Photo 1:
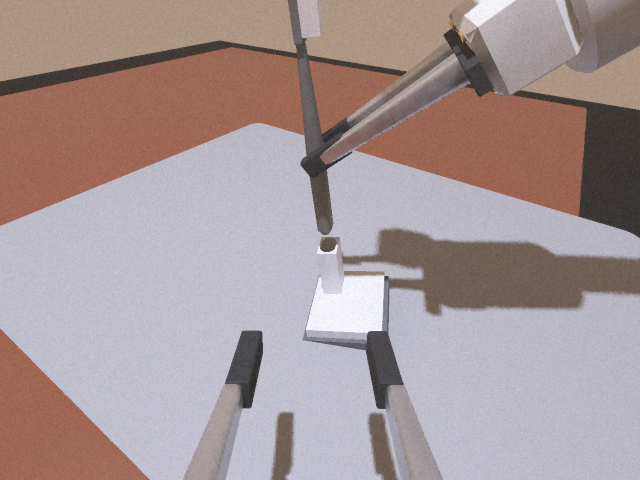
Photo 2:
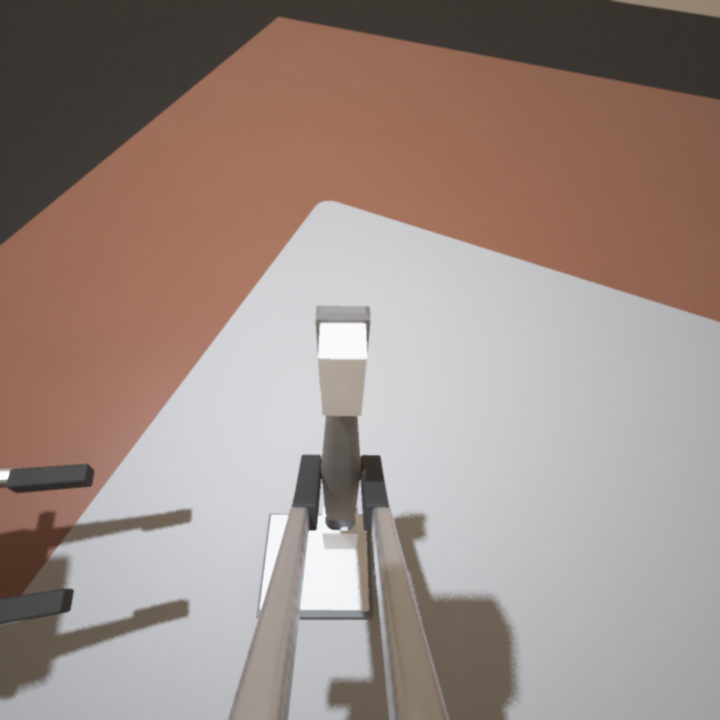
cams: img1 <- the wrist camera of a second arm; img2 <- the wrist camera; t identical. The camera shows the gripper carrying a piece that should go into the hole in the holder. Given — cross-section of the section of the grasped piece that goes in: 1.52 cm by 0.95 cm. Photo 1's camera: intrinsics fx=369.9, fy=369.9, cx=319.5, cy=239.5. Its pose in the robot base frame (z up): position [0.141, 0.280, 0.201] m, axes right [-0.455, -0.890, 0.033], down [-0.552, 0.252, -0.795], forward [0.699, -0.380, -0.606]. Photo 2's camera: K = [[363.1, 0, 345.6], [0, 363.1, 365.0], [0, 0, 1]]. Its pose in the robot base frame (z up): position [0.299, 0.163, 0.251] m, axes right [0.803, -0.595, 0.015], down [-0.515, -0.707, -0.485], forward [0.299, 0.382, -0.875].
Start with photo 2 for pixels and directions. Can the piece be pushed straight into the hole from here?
Yes. It's lined up and straight, so guide it straight in.
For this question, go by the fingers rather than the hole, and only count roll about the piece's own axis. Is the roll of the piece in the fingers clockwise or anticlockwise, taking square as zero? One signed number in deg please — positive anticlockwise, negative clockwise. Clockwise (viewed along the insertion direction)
0
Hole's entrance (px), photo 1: [328, 244]
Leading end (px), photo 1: [326, 231]
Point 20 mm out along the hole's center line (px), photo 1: [324, 220]
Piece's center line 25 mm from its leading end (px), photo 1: [321, 198]
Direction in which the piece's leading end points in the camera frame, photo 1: [0.12, 0.81, 0.58]
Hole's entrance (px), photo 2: [340, 519]
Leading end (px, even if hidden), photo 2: [340, 512]
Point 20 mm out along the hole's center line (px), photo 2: [340, 507]
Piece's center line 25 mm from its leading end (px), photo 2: [340, 496]
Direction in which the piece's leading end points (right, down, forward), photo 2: [-0.02, 0.62, 0.79]
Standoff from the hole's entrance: 1.1 cm
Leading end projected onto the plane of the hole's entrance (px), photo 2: [340, 519]
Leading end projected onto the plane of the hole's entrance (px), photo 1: [328, 244]
